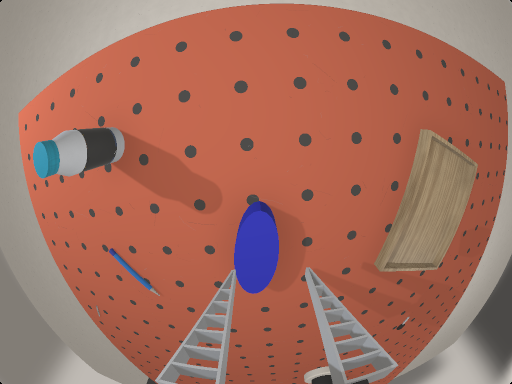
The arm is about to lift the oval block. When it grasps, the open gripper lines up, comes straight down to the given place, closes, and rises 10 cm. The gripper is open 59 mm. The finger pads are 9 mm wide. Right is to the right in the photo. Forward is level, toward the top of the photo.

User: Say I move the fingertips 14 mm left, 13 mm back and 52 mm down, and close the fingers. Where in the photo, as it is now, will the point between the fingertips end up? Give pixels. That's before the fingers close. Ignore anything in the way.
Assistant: (255, 251)

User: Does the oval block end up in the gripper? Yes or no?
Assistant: Yes

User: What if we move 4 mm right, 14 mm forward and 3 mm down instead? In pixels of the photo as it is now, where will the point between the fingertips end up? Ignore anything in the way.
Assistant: (277, 257)

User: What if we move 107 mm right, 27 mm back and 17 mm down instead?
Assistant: (365, 274)
